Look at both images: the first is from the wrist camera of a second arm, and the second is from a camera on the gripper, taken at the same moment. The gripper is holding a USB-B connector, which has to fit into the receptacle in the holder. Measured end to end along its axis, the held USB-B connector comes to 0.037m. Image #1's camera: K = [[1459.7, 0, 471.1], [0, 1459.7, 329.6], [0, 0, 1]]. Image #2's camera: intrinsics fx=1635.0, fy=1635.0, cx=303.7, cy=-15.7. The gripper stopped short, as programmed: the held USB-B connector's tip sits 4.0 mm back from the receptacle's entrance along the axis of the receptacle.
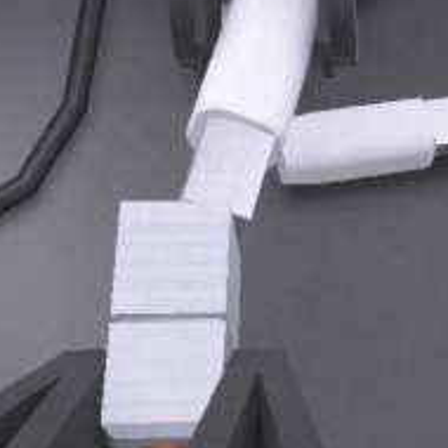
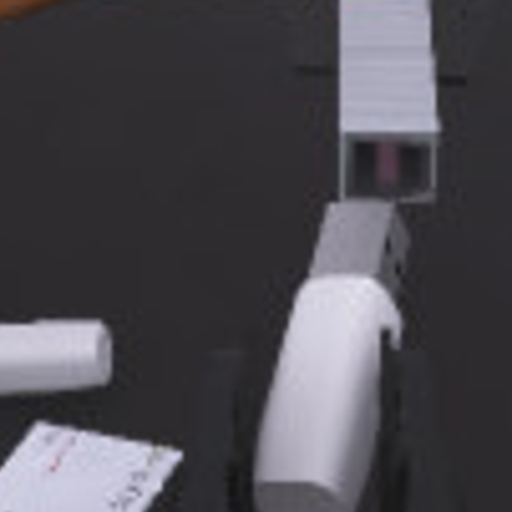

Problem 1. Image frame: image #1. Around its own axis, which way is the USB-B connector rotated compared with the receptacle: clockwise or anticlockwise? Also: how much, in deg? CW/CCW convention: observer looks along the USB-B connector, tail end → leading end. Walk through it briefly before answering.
Across its leading end, its midline runs from (174, 214) to (239, 239)
Matched to the receptacle, that would run from (173, 222) to (240, 232)
So it's rolled about 22° anticlockwise
So: 22° anticlockwise
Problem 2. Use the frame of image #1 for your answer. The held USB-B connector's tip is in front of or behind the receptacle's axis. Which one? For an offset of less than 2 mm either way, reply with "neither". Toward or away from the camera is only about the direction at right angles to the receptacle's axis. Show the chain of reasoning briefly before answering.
Image #1: leading end at (207, 227), receptacle at (182, 234)
Image #2: leading end at (371, 222), receptacle at (387, 168)
Let g be the gap along the axis, d the offset away from image #1's camera, and s the offset to the right in image #1
s ≈ 2.4 mm
In image #1 it looks 0.9 mm out along the axis: 0.83 g - 0.56 d + 0.01 s = 0.9
In image #2 it looks 6.0 mm out along the axis: 0.71 g + 0.7 d + 0.07 s = 6.0
Solving: g = 4.0 mm, d = 4.3 mm
So: Behind
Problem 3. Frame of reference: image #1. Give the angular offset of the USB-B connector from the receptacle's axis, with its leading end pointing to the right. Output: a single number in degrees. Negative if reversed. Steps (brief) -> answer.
Leading end at (207, 227)
30 mm back along its center line: (271, 26)
If it were straight, that would be at (218, 16)
The difference has a component of 53.6 px to the right
At about 8.63 px/mm, that's 53.6 / 8.63 = 6.2 mm
Its tail end leans asin(6.2 / 30) = 12° that way, so its leading end points to the left
So: -12
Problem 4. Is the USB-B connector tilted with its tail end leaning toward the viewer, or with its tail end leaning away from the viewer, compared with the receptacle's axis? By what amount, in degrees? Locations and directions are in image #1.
0°
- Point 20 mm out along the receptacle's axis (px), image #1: (192, 83)
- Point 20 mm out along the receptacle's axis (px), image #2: (393, 306)
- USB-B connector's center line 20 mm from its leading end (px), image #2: (335, 366)
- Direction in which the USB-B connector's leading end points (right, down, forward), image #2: [0.22, -0.64, 0.74]
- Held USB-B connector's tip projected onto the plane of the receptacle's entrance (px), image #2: (371, 196)
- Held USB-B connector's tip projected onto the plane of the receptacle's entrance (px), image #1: (205, 258)
